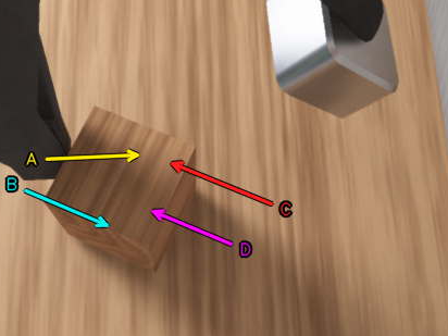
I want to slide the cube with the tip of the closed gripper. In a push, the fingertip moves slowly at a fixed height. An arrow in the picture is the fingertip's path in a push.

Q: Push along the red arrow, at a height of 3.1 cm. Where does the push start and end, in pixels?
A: From (271, 203) to (172, 163)

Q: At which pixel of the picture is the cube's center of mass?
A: (126, 194)

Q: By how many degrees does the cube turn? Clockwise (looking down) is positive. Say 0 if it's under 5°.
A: -28
